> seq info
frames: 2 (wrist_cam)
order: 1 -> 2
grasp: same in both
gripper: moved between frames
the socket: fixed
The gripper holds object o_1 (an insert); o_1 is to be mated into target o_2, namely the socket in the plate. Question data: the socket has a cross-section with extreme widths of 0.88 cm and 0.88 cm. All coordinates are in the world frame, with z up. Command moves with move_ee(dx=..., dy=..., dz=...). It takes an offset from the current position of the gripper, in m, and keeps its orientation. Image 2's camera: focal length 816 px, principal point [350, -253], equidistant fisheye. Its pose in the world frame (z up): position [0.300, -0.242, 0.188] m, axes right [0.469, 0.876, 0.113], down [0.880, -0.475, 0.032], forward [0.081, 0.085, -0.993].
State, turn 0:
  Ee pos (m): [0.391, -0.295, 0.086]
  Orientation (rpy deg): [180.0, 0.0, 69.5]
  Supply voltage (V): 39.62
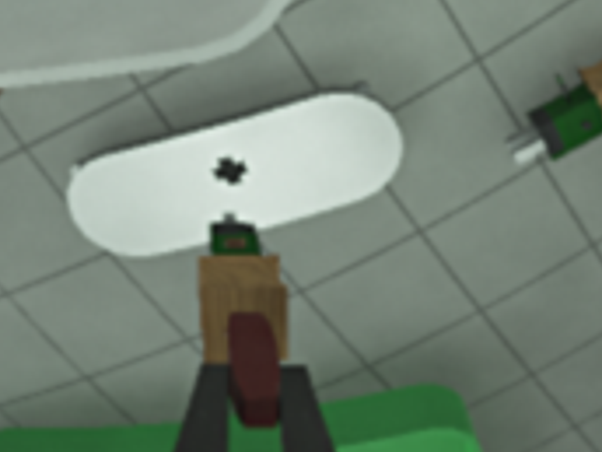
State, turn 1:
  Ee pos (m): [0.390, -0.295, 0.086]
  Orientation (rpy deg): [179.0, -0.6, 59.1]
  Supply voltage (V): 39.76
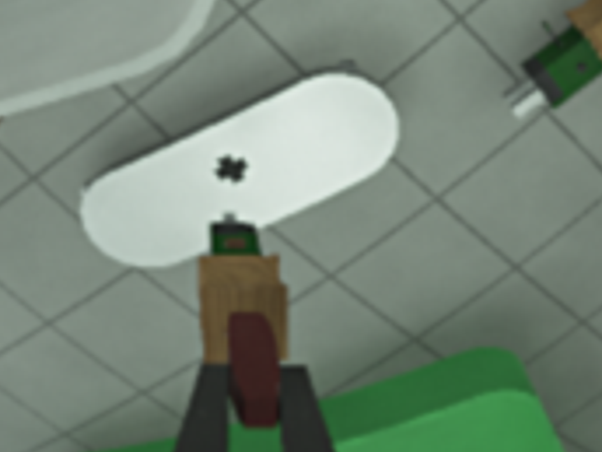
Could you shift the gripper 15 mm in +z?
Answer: move_ee(dx=0.000, dy=0.000, dz=0.015)

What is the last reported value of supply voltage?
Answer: 39.76 V
